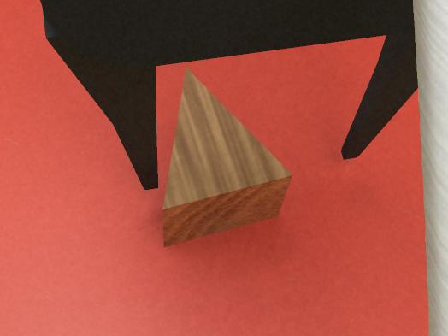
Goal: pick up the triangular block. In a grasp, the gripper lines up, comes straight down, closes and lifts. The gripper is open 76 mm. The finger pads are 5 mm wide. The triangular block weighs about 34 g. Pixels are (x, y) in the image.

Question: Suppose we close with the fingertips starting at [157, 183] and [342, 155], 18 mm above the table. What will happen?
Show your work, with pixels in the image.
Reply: Way in: clear.
The fingers overlap it by 24 mm from their tips.
Width at the pads: 36 mm
Once gripped, the pads press on it about 25° from head-on.
Weight: about 34 g
Center of mass: [210, 171], 1 mm horizontally from the middle of where it's gripped
The pads can hold that.
Answer: It's held firmly, and lifts cleanly.
